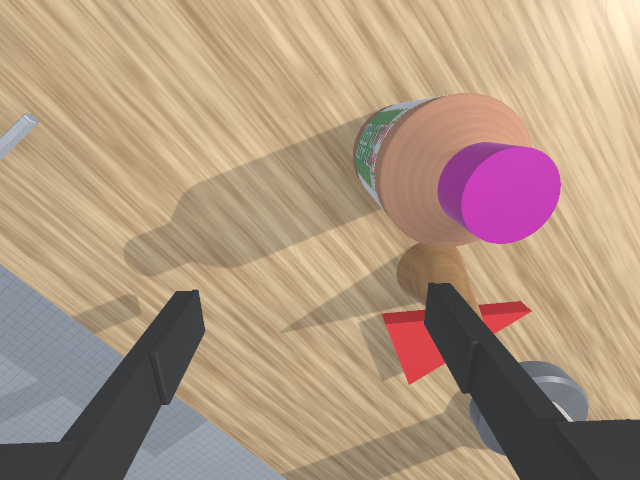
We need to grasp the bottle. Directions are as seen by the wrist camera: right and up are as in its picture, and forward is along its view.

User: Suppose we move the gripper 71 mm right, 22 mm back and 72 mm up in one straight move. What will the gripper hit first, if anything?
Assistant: The bottle
